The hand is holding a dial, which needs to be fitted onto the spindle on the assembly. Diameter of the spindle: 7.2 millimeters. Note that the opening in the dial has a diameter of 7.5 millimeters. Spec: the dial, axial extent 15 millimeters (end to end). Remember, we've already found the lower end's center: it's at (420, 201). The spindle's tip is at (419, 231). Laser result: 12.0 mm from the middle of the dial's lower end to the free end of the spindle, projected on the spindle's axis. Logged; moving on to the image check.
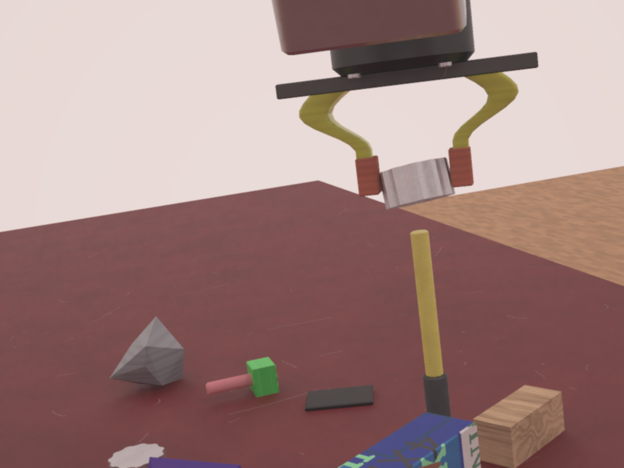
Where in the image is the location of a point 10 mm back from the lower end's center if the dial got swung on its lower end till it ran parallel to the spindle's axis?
(418, 176)
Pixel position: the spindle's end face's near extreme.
(419, 233)
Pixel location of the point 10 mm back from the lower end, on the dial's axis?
(415, 177)
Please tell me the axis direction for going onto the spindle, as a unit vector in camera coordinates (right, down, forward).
[0.13, 0.97, 0.19]
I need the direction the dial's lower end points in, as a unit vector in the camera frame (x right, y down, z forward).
[0.22, 0.98, -0.04]
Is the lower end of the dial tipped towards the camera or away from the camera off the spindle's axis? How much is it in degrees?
towards, 12.2 deg
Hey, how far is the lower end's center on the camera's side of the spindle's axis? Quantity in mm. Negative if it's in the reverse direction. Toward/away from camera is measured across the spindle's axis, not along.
-0.7
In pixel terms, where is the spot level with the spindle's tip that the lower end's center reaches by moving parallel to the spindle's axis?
(423, 230)
